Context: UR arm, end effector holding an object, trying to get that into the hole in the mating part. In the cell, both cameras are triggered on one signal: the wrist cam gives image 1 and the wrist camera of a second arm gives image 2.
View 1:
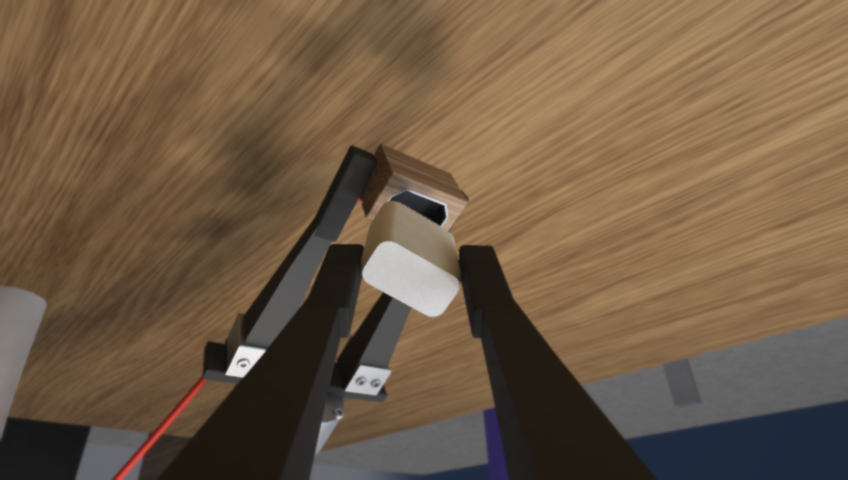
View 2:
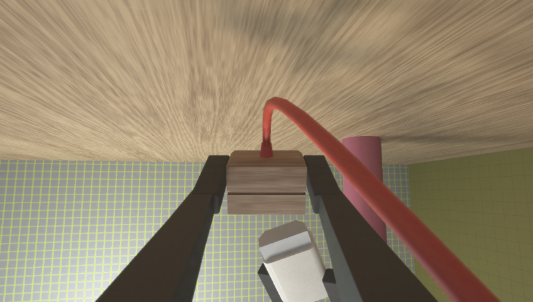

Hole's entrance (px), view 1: (418, 210)
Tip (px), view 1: (411, 226)
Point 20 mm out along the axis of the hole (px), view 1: (433, 242)
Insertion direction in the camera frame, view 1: [-0.27, -0.59, 0.76]
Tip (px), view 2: (281, 231)
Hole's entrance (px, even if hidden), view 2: (266, 204)
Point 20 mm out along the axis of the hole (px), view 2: (266, 242)
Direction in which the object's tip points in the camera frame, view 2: [-0.35, -0.86, -0.38]
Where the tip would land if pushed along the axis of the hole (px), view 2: (281, 204)
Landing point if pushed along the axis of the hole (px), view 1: (402, 204)

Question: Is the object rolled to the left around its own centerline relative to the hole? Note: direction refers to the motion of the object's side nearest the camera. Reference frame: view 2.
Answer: No

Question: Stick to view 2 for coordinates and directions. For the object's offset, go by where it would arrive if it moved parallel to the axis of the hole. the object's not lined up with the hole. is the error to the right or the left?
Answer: to the right

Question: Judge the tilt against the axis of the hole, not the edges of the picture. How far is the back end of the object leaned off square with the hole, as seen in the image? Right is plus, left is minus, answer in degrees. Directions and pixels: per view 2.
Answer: 20°

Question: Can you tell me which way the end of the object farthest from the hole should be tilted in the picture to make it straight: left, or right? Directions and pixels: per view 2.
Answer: Left

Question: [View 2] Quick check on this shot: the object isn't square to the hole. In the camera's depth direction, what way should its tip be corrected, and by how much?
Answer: Away from the camera, 8°

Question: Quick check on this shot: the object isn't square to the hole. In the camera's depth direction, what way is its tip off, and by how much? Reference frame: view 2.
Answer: Toward the camera, 8°

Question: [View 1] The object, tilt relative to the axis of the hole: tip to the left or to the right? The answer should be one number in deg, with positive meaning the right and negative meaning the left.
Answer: 7

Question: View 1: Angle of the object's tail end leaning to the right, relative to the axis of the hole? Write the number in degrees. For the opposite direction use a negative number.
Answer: -7
